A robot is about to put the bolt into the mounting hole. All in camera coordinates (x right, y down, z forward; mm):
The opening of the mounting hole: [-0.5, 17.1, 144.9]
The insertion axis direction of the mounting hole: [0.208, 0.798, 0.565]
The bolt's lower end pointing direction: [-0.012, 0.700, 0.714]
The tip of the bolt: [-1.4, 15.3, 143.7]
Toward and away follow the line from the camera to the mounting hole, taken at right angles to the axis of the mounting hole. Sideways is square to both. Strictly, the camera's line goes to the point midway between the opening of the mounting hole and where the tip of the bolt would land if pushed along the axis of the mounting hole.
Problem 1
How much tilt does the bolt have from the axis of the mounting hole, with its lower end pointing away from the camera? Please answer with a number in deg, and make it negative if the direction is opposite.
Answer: 13
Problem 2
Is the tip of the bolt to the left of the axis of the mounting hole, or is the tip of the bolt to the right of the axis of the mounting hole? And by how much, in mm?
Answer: Left, 0.4 mm
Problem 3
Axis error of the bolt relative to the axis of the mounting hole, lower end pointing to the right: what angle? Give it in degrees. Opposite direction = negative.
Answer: -10
